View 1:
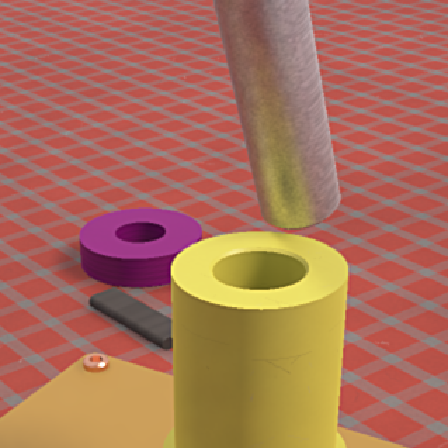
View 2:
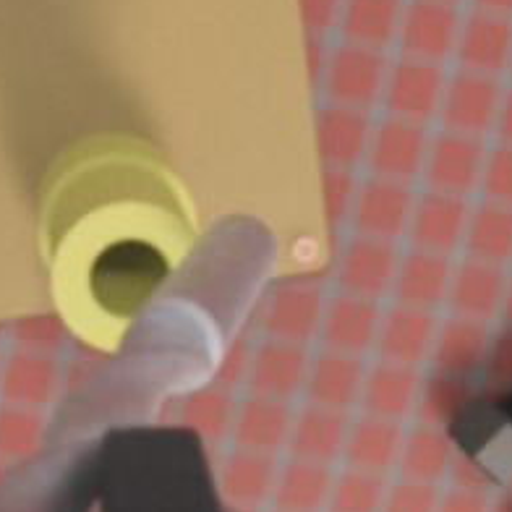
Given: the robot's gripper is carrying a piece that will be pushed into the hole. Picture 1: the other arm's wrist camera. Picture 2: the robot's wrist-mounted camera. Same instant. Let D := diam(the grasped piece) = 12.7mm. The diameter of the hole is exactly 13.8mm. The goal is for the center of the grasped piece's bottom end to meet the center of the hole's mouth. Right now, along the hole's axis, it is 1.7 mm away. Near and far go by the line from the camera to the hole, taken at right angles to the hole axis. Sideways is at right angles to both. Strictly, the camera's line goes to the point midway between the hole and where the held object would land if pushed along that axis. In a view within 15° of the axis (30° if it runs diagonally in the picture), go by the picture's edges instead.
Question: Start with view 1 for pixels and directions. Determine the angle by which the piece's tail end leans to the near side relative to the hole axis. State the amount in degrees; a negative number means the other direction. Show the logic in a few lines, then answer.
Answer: If it were straight, the piece would be seen about 67° from end-on
It's seen about 54° from end-on
Its tail end leans 67 - 54 = 13° to the near side, so its leading end points to the far side
Final answer: 13
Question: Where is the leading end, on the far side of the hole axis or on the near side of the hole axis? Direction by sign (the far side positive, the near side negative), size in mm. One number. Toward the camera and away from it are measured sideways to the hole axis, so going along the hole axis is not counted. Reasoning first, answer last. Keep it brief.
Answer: View 1: leading end at [301, 209], hole at [258, 267]
View 2: leading end at [240, 249], hole at [130, 279]
Let g be the gap along the axis, d the offset away from view 1's camera, and s the offset to the right in view 1
s ≈ 6.1 mm
In view 1 it looks 9.2 mm out along the axis: 0.9 g + 0.43 d - 0.01 s = 9.2
In view 2 it looks 18.9 mm across the axis (right is positive): 0.94 d + 0.35 s = 18.9
Solving: g = 1.8 mm, d = 17.8 mm
Final answer: 17.8
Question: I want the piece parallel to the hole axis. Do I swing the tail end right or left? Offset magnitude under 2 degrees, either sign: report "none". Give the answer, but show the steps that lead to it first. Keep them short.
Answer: Leading end at [301, 209]
30 mm back along its center line: [268, 39]
If it were straight, that would be at [310, 16]
The difference has a component of 41.7 px left
At about 7.04 px/mm, that's 41.7 / 7.04 = 5.9 mm
Its tail end leans asin(5.9 / 30) = 11° that way, so its leading end points right
Final answer: right
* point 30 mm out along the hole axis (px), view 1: [264, 64]
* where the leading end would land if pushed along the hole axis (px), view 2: [238, 246]
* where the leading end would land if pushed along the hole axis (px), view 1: [301, 219]
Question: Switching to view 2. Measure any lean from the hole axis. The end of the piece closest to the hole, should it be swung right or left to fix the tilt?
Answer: It should be swung left.
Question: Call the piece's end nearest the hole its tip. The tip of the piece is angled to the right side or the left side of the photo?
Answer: It is angled to the right side.
